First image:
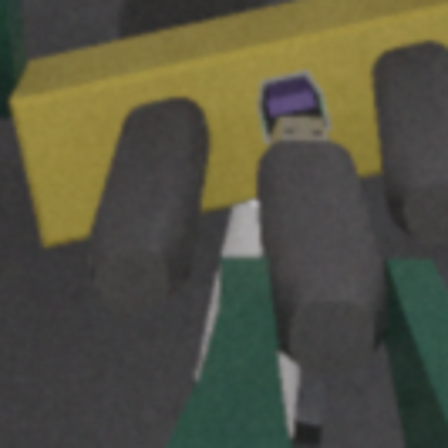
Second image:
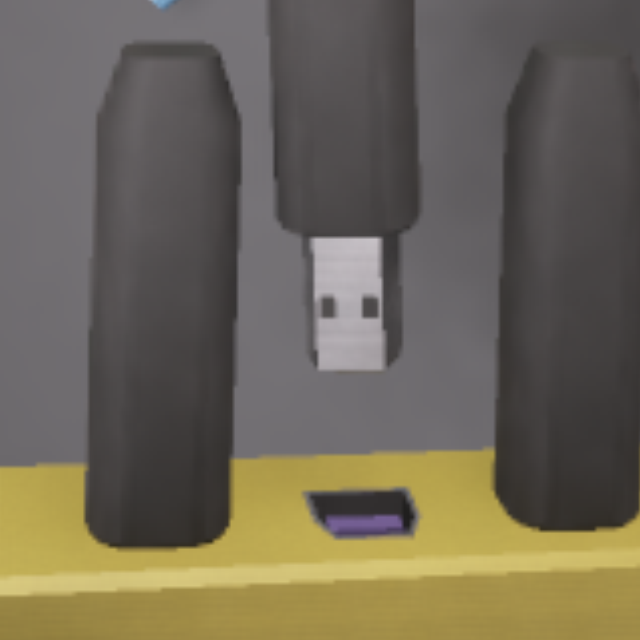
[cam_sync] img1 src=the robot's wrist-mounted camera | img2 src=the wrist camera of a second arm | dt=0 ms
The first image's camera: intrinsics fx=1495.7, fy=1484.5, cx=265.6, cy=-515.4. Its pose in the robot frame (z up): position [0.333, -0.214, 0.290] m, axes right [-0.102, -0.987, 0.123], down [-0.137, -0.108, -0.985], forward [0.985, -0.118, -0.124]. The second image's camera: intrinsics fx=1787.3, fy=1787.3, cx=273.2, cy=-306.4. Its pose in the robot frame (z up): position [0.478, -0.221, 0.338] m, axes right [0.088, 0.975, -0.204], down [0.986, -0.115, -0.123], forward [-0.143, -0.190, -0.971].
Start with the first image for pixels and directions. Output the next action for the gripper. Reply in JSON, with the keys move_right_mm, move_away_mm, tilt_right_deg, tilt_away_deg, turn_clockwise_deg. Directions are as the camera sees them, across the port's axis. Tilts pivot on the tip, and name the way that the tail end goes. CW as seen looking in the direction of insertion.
{"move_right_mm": -1.3, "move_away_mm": 0.4, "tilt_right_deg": -4, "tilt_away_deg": 4, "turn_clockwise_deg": -15}
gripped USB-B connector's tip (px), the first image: (299, 145)
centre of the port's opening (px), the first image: (291, 105)
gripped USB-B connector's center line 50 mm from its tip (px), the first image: (330, 328)
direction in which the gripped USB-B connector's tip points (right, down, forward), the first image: [-0.04, 0.09, 1.00]
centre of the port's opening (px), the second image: (364, 513)
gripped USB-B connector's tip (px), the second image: (354, 353)
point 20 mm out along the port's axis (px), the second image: (372, 281)
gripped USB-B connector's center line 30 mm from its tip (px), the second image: (341, 8)
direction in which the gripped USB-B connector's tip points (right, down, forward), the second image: [0.04, 1.00, 0.09]
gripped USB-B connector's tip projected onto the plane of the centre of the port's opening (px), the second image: (349, 514)
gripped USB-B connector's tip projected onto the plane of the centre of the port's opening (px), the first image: (300, 103)
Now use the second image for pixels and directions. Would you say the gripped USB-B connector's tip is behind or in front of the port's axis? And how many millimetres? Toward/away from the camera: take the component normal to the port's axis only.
in front, 0.4 mm
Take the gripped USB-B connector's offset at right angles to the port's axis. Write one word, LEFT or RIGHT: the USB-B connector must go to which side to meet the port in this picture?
RIGHT
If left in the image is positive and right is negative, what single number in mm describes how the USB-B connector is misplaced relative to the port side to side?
+1.3 mm
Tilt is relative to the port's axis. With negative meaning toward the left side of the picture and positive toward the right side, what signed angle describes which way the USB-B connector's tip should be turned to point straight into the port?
-4°
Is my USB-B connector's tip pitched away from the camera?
Yes.
